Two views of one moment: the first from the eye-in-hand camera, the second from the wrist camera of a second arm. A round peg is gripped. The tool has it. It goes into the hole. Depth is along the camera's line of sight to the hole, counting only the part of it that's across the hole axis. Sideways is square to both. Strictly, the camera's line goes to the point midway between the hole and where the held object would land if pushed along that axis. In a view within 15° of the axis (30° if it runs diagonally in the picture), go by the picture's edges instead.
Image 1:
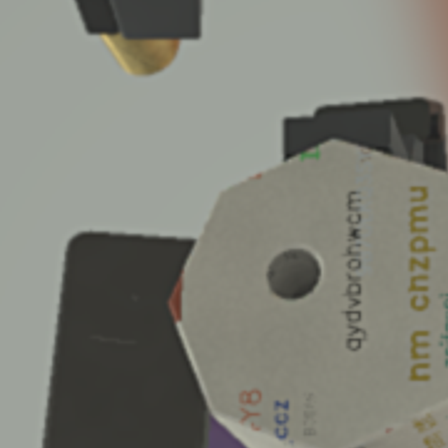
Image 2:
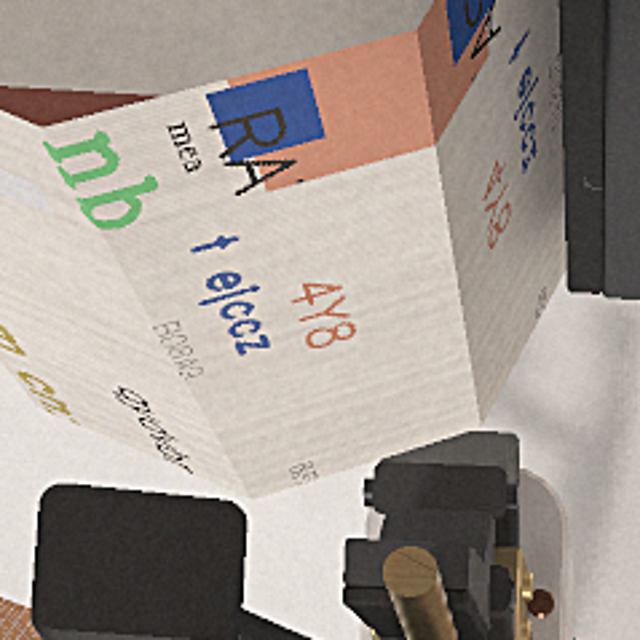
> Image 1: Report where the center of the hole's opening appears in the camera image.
(292,272)

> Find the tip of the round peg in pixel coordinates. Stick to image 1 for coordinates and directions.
(147,45)

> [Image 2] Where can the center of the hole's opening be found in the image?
(317,297)

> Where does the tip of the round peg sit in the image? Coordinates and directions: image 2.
(410,571)

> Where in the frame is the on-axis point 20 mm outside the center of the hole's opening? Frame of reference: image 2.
(362,427)

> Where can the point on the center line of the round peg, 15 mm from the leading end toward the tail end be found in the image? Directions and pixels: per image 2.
(426,618)

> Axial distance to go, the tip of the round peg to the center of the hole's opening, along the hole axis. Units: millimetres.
52.2 mm

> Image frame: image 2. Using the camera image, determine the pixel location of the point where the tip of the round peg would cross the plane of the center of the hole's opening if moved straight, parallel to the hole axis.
(318,303)

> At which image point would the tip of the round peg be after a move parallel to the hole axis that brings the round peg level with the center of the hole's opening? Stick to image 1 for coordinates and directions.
(288,271)

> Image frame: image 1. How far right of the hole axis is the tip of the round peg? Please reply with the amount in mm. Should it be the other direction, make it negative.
-0.5

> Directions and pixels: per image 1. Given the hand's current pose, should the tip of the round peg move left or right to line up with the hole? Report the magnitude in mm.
right, 0.5 mm

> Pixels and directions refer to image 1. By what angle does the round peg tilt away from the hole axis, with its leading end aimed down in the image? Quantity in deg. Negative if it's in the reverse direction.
0
